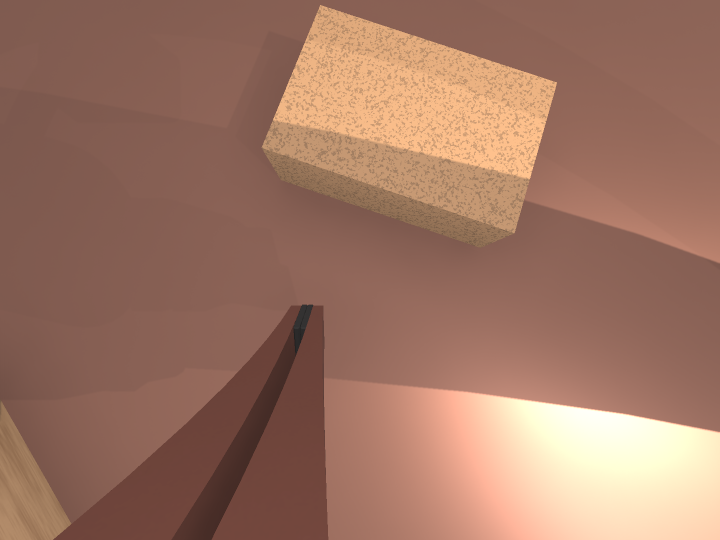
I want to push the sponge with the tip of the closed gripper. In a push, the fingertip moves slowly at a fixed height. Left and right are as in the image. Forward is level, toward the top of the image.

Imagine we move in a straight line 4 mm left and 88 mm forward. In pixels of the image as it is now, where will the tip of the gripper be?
(304, 126)

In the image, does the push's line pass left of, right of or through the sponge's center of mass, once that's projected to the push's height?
Left of it

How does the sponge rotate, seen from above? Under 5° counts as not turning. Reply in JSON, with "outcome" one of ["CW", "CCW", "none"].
{"outcome": "CW"}
